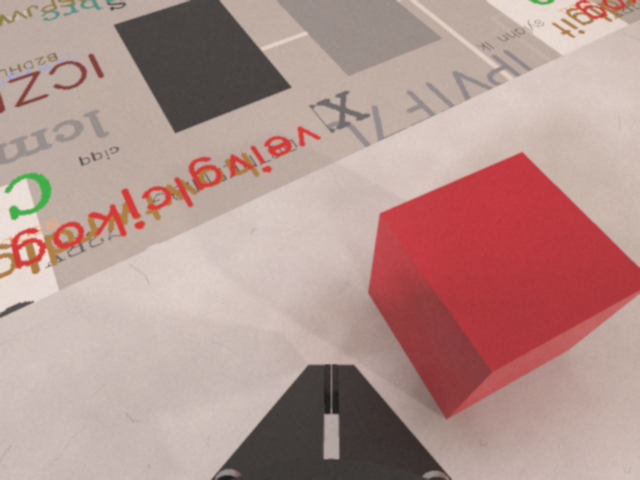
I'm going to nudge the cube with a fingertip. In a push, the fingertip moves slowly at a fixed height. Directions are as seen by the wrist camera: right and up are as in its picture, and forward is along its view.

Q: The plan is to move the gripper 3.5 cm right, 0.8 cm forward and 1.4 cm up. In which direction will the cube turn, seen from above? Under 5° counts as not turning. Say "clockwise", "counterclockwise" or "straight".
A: straight
